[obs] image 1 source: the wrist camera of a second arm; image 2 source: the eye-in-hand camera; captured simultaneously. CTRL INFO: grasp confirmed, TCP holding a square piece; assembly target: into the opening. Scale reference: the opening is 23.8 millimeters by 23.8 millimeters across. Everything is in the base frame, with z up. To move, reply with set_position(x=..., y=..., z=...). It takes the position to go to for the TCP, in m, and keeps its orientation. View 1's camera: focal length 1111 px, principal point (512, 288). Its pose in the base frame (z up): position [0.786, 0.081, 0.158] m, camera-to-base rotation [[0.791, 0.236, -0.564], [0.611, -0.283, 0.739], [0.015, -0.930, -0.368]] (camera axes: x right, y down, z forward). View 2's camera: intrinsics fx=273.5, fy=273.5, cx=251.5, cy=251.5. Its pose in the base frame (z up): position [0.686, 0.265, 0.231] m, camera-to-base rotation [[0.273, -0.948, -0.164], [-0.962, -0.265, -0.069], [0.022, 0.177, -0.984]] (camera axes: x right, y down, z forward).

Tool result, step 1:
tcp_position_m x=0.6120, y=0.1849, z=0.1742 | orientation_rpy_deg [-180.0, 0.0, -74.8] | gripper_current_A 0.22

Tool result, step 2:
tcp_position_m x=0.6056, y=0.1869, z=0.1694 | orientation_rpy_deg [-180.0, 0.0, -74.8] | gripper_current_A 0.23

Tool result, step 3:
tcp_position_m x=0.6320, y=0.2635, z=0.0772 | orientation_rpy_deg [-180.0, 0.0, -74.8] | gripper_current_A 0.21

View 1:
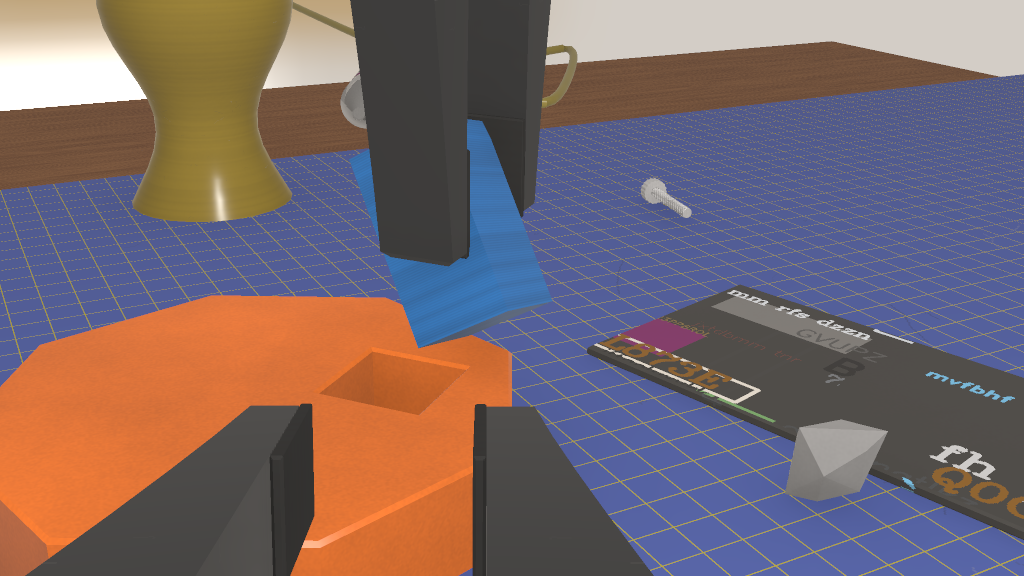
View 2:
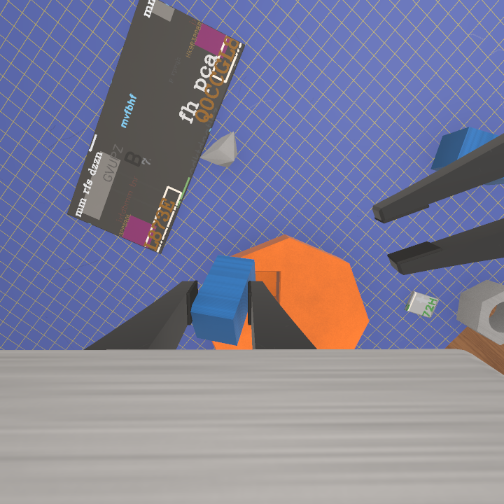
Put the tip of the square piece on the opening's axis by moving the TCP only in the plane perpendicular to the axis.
set_position(x=0.6221, y=0.2435, z=0.0772)
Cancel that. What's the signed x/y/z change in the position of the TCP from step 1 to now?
x=0.0200, y=0.0786, z=-0.0970
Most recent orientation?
[-180.0, 0.0, -74.8]
